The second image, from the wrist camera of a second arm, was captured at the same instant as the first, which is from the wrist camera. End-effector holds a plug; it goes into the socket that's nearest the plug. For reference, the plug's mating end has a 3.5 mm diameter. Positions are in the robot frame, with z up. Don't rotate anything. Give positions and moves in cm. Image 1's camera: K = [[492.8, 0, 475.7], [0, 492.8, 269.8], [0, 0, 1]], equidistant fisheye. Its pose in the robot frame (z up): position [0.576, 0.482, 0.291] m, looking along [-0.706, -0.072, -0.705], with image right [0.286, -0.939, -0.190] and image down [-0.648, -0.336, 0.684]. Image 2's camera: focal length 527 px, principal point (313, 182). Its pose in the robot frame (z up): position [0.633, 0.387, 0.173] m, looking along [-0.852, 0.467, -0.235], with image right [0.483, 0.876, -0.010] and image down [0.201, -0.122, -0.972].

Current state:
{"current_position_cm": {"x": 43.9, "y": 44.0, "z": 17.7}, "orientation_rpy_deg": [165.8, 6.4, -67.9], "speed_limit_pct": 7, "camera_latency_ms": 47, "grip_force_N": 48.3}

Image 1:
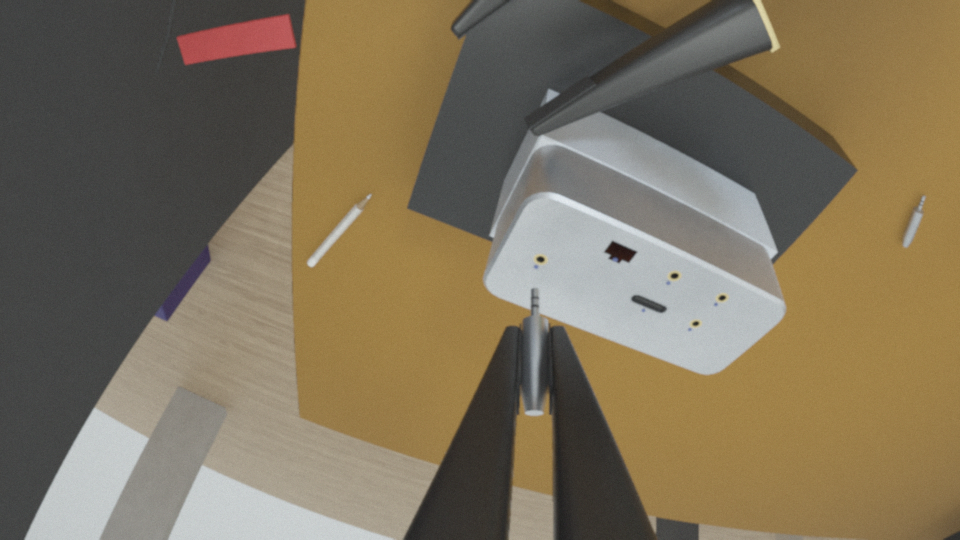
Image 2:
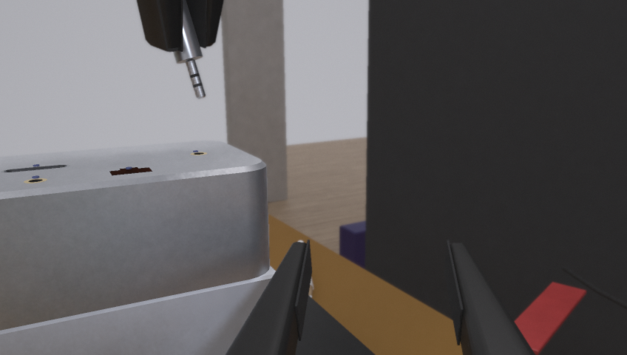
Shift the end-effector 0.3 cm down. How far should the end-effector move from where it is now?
{"x": 0.0, "y": 0.0, "z": -0.3}

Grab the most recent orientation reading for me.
[165.8, 6.4, -67.9]
